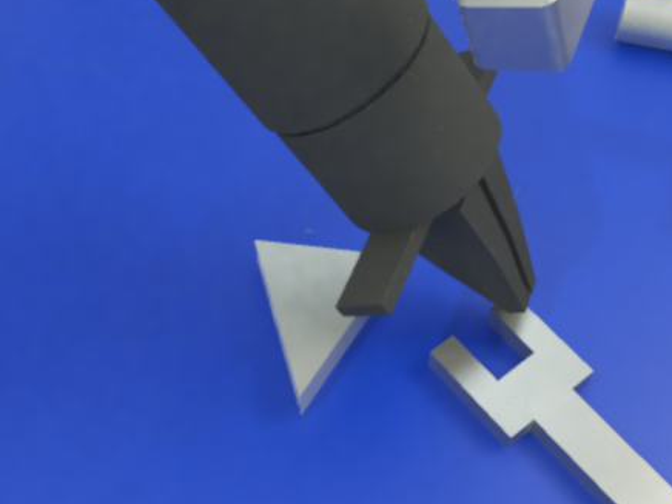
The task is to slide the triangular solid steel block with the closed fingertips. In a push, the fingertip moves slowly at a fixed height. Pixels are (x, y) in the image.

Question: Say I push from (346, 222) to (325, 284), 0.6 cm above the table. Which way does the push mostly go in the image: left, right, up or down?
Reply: down

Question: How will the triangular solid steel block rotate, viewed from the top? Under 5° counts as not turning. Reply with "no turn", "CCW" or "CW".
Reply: no turn
